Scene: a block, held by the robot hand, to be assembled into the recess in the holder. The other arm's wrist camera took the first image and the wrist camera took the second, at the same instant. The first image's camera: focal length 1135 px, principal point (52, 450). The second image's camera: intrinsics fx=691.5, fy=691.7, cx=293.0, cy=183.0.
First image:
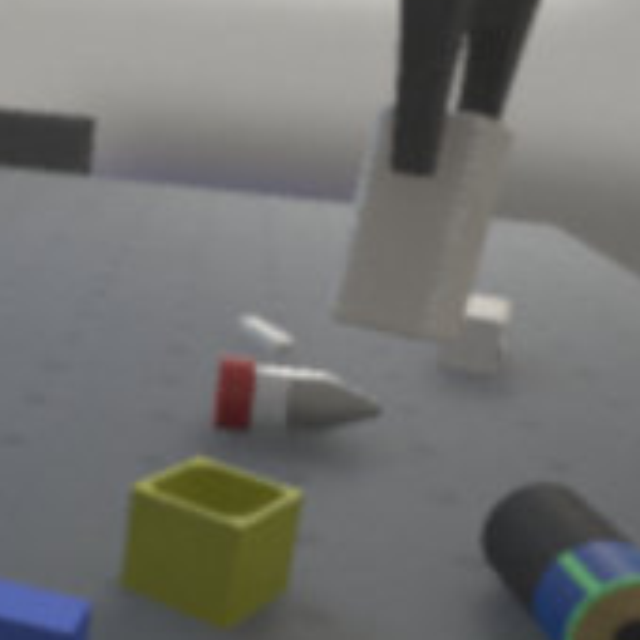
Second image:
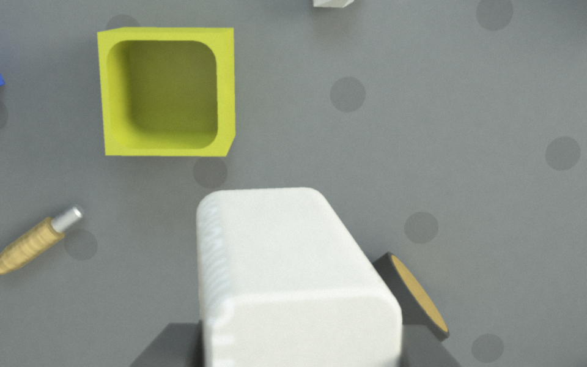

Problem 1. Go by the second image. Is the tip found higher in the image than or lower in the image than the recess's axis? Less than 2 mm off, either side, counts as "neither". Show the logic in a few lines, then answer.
Tip at (262, 250), recess at (162, 95)
Gap along the axis ≈ 46.9 mm
Pushed straight in, it lands at (271, 192)
Its miss has a component of 96.5 px toward the bottom of the picture
Scale that way ≈ 3.44 px/mm
Offset = 96.5 / 3.44 = 28.1 mm
Final answer: Lower
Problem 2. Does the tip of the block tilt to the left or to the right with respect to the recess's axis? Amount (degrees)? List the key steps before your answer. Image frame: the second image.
Tip at (262, 250)
30 mm back along its center line: (281, 309)
If it were straight, that would be at (254, 309)
The difference has a component of 27.4 px to the right
At about 5.47 px/mm, that's 27.4 / 5.47 = 5.0 mm
Its back end leans asin(5.0 / 30) = 10° that way, so its tip points to the left
Final answer: Left, 10°
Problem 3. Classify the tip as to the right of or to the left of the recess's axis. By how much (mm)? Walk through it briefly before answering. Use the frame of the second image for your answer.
Tip at (262, 250), recess at (162, 95)
Gap along the axis ≈ 46.9 mm
Pushed straight in, it lands at (271, 192)
Its miss has a component of 105.3 px to the right
Scale that way ≈ 3.51 px/mm
Offset = 105.3 / 3.51 = 30.0 mm
Final answer: Right, 30.0 mm
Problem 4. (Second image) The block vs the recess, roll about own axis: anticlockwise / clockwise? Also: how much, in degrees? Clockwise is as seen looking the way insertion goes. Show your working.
Across its tip, its midline runs from (201, 253) to (322, 247)
Matched to the recess, that would run from (201, 253) to (322, 247)
So it's rolled about 0°
Final answer: 0°
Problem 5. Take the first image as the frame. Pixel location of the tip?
(391, 330)
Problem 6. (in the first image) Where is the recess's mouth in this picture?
(218, 489)
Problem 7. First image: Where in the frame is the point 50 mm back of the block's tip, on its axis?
(442, 138)
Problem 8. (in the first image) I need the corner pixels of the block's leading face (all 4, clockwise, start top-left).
(323, 317), (363, 320), (458, 342), (422, 341)
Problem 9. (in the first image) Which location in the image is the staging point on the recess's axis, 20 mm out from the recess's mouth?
(228, 420)
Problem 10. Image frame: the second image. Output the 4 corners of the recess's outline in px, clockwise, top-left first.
(105, 39), (216, 40), (218, 149), (112, 148)
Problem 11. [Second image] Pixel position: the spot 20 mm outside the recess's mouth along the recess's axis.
(147, 107)
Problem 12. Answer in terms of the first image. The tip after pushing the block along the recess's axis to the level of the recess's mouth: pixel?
(360, 492)
